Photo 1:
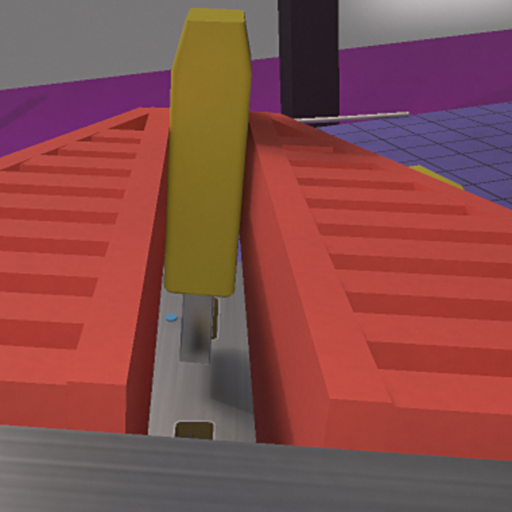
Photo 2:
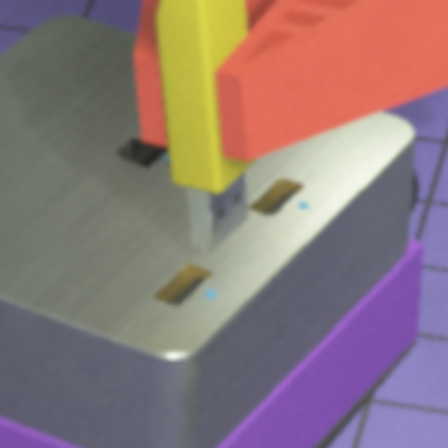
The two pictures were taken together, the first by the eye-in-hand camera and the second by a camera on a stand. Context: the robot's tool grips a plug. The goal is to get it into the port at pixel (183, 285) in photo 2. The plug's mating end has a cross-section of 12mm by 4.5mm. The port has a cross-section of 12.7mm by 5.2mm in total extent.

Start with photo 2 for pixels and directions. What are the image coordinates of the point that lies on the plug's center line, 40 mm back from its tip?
(201, 24)
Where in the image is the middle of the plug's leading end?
(220, 232)
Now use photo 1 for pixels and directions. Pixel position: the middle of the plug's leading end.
(196, 340)
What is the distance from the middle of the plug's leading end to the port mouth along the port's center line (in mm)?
3.9 mm
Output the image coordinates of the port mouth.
(202, 318)
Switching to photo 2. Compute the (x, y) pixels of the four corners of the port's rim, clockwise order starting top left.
(150, 298), (188, 262), (215, 271), (177, 307)
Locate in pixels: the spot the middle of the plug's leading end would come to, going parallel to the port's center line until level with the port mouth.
(220, 251)
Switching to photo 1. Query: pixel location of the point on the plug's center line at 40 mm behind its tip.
(211, 88)
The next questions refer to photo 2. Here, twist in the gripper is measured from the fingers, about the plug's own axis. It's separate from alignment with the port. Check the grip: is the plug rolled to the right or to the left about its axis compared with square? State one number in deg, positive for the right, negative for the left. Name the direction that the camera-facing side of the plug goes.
-3
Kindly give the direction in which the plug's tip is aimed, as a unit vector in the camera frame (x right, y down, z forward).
[0.11, 0.90, 0.43]
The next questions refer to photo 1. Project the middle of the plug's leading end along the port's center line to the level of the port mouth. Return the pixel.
(198, 361)
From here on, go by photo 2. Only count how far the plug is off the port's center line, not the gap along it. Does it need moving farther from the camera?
No.
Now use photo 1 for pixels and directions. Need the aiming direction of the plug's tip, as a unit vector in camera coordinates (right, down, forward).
[-0.02, 0.92, 0.39]
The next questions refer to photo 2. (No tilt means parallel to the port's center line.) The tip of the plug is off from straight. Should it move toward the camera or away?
away
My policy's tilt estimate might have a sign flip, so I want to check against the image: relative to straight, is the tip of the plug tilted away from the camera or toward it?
The tip is tilted toward the camera.
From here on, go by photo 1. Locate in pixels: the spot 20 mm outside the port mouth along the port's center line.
(194, 212)
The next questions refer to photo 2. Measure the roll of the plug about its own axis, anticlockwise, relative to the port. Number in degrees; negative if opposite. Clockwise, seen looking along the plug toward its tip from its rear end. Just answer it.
0
